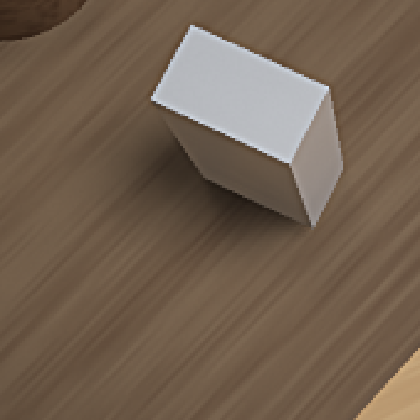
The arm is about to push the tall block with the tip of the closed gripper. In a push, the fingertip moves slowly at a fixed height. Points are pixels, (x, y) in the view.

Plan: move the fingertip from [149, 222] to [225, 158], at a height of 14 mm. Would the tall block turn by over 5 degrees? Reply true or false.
true
